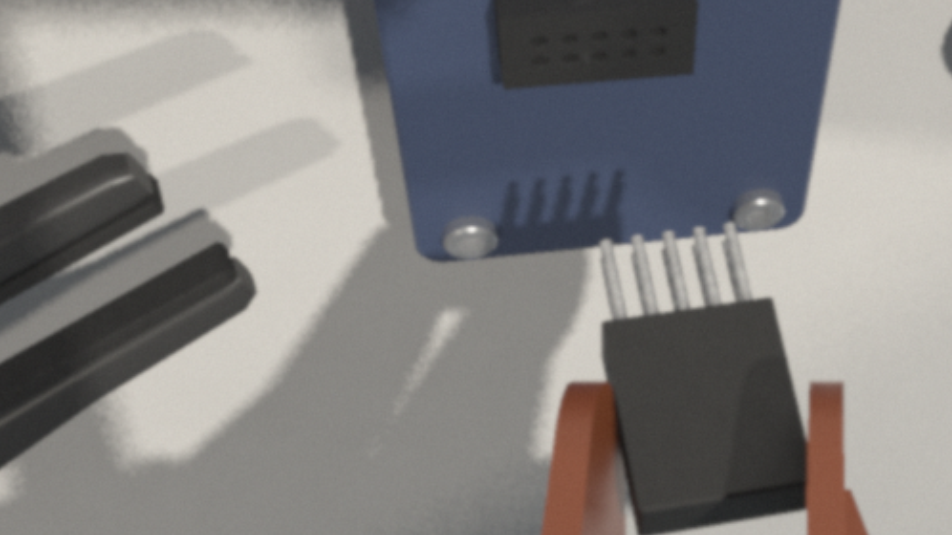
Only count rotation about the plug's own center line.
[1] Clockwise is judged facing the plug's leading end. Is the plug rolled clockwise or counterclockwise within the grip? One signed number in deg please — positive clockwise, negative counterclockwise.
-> -7
